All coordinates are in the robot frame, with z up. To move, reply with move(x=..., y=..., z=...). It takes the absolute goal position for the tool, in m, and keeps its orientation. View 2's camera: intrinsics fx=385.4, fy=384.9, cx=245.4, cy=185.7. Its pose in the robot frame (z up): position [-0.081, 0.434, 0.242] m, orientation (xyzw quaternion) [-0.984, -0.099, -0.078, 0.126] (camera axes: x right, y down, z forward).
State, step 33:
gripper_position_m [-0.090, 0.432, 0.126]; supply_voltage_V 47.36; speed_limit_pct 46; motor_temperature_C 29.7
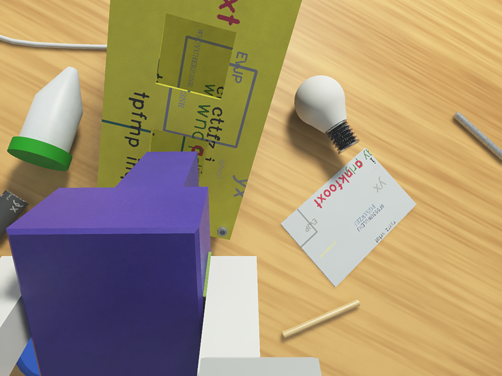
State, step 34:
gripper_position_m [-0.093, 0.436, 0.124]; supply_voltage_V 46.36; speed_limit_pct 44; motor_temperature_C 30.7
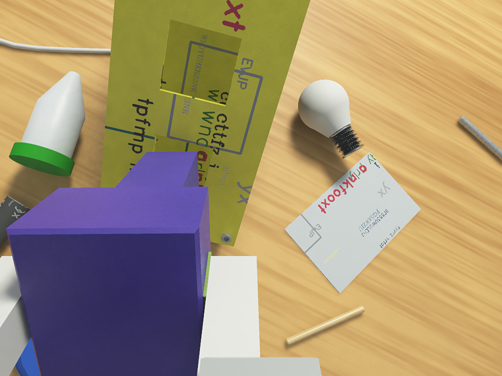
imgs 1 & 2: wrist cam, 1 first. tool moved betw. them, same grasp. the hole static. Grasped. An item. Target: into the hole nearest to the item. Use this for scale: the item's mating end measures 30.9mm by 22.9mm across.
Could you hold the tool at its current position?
move(x=-0.093, y=0.436, z=0.124)
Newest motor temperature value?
30.7 C
